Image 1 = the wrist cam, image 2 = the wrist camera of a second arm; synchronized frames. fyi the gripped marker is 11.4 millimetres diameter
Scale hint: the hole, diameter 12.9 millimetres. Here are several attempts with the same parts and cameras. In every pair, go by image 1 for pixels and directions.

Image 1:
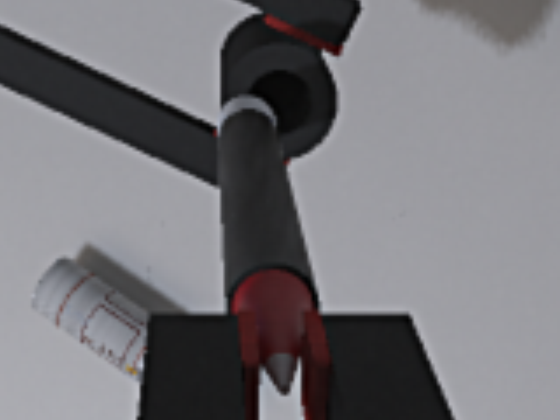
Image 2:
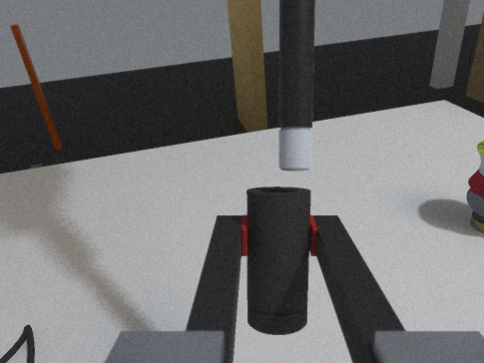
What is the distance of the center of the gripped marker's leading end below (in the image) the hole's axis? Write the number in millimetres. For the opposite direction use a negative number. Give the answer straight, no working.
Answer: 2.8
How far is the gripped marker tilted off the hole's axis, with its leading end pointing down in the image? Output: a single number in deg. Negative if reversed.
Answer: 0
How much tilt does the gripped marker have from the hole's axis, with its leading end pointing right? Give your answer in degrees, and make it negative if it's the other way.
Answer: 0
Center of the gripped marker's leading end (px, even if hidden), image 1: (245, 124)
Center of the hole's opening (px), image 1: (279, 103)
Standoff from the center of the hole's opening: 7.7 mm

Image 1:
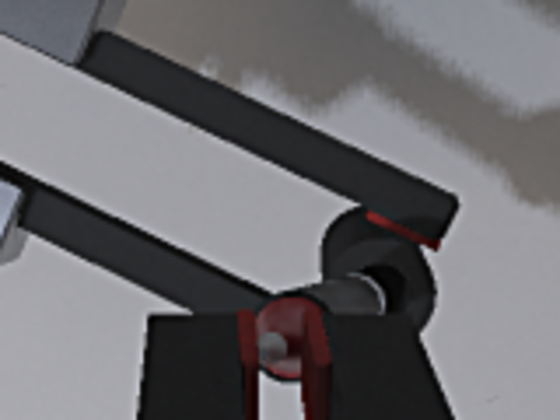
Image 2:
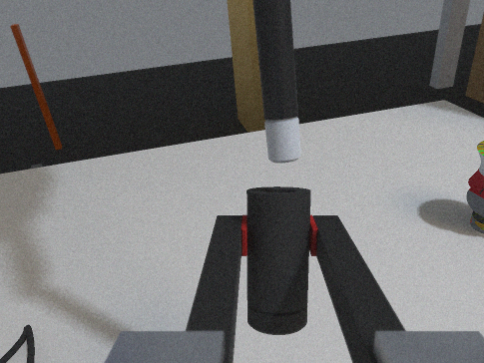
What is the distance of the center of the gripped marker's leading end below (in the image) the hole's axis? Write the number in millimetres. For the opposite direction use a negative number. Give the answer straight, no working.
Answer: -0.5
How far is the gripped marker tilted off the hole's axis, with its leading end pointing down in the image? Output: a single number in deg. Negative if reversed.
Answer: 10
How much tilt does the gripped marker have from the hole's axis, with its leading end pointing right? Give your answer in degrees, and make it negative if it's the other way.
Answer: 6
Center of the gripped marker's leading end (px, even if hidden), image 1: (355, 303)
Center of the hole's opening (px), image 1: (379, 295)
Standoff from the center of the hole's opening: 11.2 mm

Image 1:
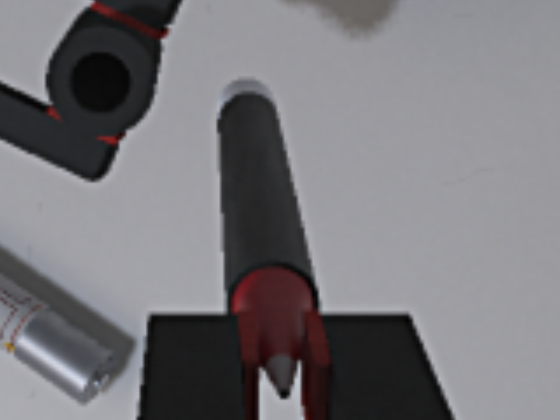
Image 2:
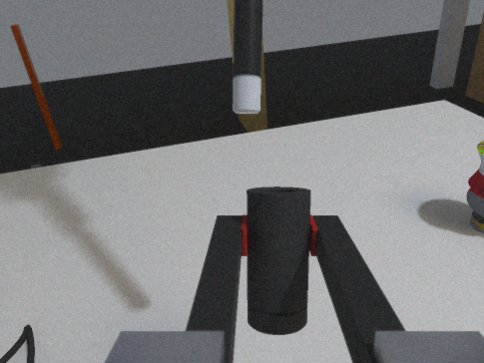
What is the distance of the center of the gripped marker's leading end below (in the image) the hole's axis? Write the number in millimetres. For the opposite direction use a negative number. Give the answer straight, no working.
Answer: 0.0
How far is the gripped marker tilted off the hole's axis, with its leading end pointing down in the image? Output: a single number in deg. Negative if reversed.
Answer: -2
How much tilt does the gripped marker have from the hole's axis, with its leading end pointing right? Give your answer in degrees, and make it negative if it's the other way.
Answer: 0
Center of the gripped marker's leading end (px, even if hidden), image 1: (246, 106)
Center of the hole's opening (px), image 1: (100, 82)
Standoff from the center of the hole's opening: 28.8 mm

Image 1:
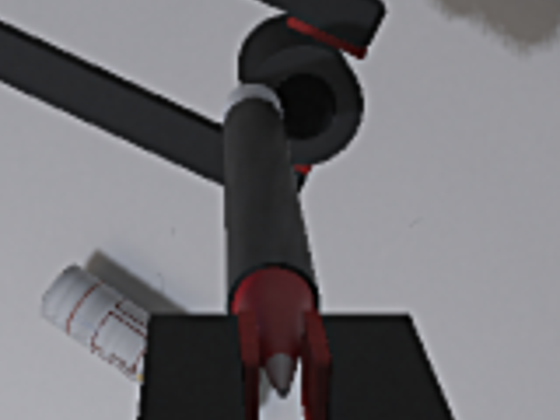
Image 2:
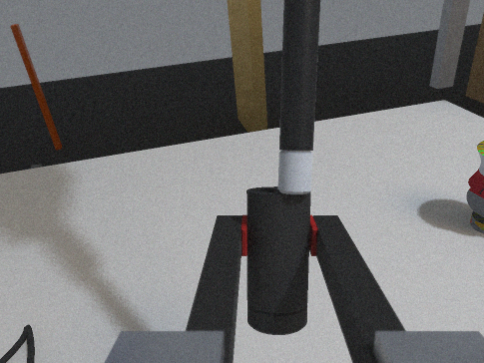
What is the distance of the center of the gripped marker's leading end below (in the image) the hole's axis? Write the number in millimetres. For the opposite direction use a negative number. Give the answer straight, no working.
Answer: 0.9
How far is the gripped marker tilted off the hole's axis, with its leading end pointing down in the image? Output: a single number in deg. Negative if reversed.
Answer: -1
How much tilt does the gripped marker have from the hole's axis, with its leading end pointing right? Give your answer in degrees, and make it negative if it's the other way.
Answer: 0
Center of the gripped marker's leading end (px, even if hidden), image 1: (251, 111)
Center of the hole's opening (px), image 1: (303, 107)
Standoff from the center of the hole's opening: 0.2 mm
